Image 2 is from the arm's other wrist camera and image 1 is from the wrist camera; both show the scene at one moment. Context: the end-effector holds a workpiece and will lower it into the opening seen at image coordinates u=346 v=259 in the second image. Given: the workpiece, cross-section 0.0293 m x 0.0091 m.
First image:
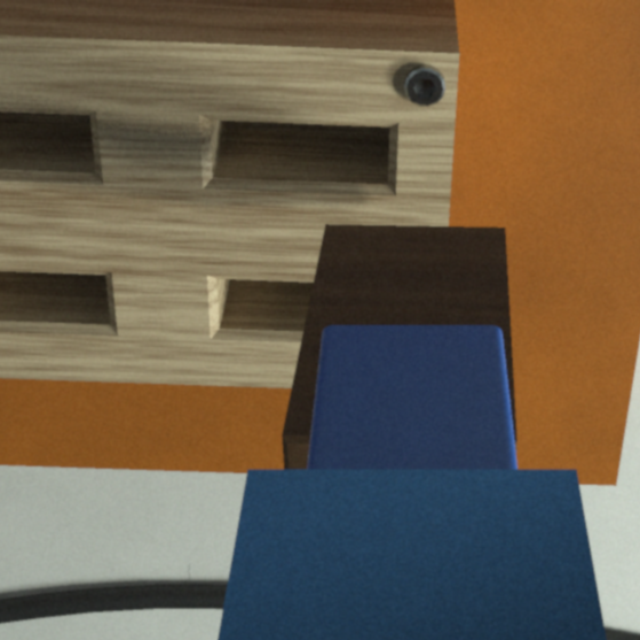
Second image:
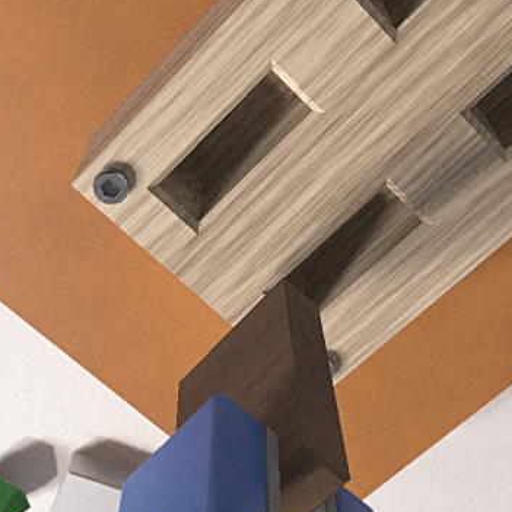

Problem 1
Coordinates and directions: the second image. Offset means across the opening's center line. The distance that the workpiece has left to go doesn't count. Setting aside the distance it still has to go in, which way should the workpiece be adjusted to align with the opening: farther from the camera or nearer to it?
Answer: Nearer
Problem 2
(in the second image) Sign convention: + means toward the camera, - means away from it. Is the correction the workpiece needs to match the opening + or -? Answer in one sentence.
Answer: The correction is +.
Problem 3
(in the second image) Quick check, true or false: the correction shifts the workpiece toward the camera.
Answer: True
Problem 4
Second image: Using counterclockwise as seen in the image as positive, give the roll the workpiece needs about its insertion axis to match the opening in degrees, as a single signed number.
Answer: -2
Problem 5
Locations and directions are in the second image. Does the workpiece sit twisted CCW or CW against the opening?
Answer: It sits twisted 2° CCW.
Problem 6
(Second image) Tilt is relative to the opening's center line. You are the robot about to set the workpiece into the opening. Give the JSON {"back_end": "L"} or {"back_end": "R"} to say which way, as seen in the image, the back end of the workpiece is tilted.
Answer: {"back_end": "R"}
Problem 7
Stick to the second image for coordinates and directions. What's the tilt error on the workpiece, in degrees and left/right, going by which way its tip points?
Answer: 2° left
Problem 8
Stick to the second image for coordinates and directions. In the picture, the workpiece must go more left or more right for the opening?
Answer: More right
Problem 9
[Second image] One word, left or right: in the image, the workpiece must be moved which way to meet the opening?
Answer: right
